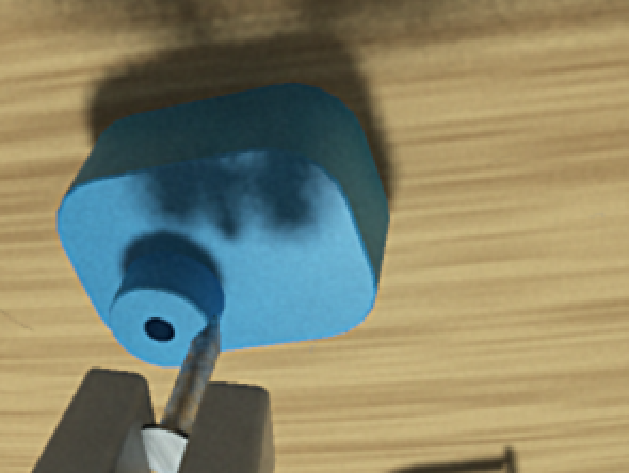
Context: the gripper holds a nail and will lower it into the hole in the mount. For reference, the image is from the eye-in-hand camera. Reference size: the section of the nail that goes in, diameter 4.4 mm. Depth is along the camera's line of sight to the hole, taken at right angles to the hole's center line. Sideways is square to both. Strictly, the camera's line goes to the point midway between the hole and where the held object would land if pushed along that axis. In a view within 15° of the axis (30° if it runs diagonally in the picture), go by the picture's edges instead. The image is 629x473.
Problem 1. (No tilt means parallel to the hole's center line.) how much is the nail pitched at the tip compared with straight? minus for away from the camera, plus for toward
+4°

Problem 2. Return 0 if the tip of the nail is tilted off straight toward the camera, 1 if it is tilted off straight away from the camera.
0

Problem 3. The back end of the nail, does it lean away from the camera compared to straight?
Yes

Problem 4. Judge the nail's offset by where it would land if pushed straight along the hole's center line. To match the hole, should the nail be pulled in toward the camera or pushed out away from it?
Pushed out

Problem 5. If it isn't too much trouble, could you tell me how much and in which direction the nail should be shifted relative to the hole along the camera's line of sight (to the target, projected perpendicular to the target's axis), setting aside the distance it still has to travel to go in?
9 mm away from the camera

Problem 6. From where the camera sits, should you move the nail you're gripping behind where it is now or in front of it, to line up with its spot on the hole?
Behind

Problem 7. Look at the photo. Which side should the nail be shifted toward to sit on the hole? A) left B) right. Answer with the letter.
A

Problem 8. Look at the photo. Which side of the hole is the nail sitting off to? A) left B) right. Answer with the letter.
B
